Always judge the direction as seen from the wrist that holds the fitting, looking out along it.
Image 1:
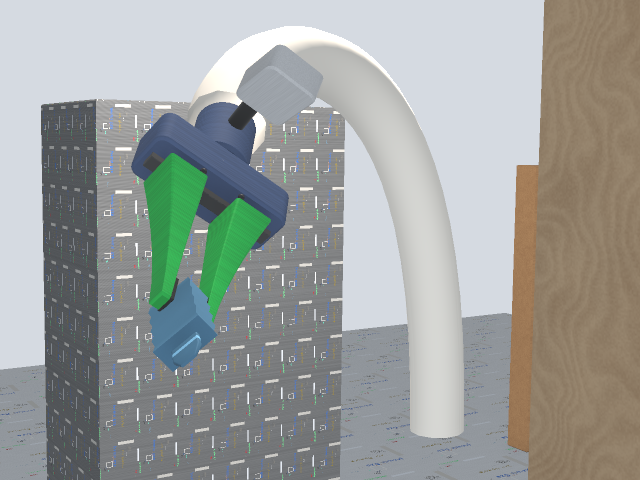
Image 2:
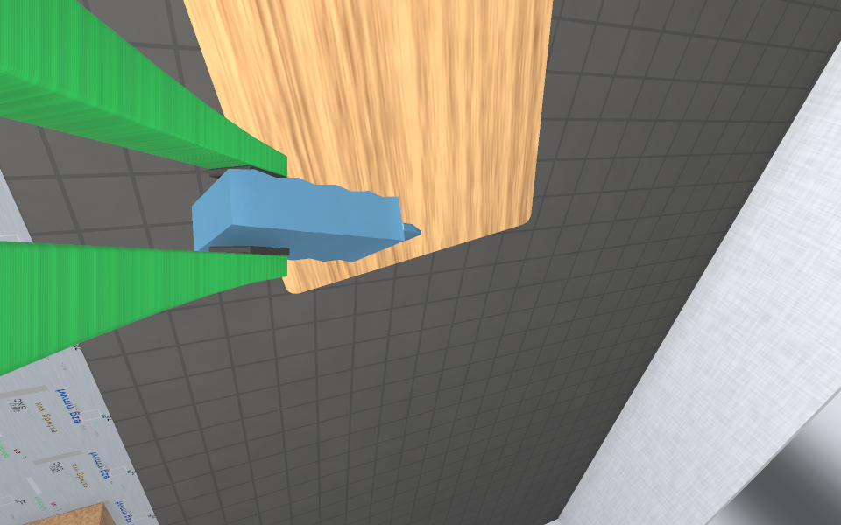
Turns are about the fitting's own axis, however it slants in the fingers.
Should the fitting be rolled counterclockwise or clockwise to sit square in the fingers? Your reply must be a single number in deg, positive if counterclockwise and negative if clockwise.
-13.4
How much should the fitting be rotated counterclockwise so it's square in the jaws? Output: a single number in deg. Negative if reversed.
-13.4
